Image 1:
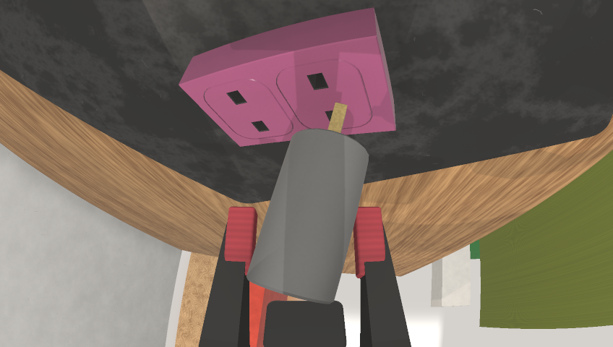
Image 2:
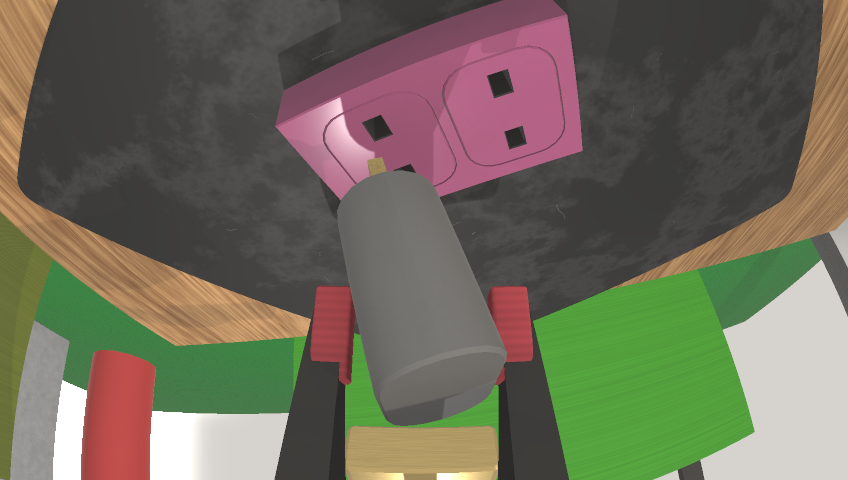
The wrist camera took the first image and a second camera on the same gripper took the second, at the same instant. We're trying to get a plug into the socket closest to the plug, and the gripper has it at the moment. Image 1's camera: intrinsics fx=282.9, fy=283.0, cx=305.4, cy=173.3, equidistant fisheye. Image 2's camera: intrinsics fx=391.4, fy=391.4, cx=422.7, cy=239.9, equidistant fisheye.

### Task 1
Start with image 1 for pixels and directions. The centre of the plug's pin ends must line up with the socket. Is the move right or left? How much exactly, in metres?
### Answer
0.0052 m left
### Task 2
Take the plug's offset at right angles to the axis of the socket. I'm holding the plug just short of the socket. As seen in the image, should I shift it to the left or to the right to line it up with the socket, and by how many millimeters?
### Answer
To the left, 5.2 mm
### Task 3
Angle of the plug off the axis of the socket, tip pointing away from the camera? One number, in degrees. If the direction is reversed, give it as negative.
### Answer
-5
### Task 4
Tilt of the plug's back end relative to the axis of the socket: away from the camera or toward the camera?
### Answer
away
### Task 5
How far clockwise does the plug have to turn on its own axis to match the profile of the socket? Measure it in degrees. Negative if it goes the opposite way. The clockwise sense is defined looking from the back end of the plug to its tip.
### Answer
-21
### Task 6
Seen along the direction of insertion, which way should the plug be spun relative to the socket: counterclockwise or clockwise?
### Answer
It should be spun counterclockwise.
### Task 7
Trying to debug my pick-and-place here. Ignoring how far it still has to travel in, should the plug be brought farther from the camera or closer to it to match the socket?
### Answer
Farther
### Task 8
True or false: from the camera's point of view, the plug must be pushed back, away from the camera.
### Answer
True
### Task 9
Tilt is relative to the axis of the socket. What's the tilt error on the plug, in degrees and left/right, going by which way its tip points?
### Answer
9° right
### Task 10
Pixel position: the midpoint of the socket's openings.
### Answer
[326, 100]
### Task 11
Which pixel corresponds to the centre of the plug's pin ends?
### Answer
[338, 124]
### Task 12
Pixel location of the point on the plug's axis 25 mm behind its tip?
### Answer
[321, 187]
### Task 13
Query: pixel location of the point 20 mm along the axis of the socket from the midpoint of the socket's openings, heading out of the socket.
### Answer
[322, 141]
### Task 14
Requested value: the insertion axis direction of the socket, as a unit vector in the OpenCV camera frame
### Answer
[0.12, -0.89, 0.43]
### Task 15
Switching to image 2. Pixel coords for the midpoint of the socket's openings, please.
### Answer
[393, 153]
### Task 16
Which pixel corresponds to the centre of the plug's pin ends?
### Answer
[379, 195]
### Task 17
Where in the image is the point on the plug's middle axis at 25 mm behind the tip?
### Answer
[399, 263]
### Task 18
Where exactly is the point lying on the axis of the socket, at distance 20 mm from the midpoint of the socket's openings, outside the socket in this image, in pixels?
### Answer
[398, 202]
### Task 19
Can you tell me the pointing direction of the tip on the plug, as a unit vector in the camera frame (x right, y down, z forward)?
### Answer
[-0.27, -0.74, 0.61]
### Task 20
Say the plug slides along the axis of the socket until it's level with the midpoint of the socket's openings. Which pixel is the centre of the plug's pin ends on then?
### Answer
[377, 162]
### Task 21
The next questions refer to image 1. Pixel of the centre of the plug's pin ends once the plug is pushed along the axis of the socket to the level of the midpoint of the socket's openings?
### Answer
[340, 96]
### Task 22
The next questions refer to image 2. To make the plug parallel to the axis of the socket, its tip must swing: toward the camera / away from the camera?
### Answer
toward
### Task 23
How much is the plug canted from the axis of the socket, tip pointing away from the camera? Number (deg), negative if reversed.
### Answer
6
